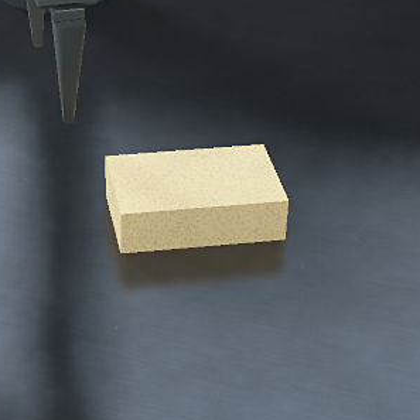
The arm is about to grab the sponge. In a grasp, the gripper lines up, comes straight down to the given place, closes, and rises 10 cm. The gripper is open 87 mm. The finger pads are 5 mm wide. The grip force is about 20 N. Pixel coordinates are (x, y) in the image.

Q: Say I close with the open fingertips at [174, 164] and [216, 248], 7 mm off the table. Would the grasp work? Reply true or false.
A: true
